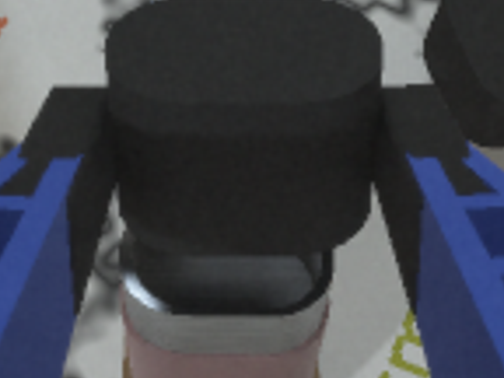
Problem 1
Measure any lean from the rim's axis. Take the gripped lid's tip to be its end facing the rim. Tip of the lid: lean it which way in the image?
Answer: Left

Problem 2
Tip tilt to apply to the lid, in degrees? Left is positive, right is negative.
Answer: +3°

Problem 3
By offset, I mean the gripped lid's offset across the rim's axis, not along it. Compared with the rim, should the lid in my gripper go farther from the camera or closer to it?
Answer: It should go closer to the camera.

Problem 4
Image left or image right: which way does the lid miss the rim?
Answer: Image right

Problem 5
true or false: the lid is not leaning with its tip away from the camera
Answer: true

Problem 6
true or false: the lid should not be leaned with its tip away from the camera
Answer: false

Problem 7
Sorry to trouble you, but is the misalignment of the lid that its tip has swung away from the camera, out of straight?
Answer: No
